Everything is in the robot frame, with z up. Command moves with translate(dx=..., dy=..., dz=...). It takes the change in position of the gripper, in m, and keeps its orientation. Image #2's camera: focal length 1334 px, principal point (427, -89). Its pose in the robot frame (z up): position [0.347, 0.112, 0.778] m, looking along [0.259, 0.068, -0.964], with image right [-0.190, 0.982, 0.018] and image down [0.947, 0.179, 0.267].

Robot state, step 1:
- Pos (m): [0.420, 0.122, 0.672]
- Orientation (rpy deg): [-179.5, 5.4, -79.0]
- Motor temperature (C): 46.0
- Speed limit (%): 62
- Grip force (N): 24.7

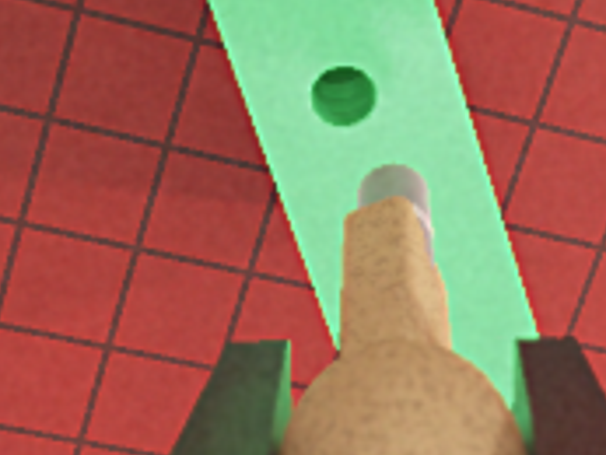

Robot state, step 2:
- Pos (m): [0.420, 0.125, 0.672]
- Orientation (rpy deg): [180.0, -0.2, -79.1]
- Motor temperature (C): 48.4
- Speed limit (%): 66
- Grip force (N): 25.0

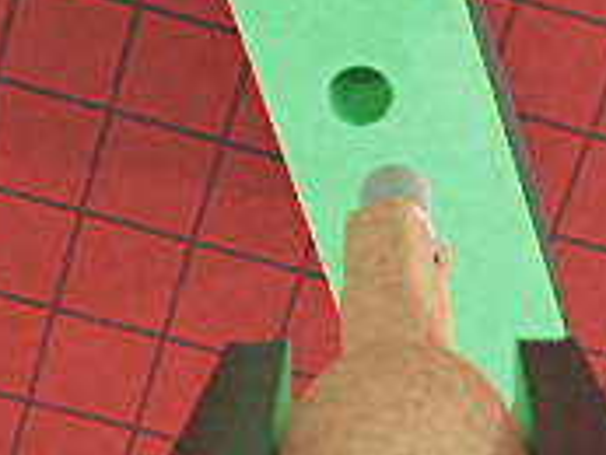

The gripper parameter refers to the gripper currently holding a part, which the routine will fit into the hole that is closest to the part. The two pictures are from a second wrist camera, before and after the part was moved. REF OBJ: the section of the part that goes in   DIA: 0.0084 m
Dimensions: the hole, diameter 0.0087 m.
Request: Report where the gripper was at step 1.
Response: [0.420, 0.122, 0.672]

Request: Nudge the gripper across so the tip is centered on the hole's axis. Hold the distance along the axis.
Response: translate(dx=-0.002, dy=-0.005, dz=0.000)
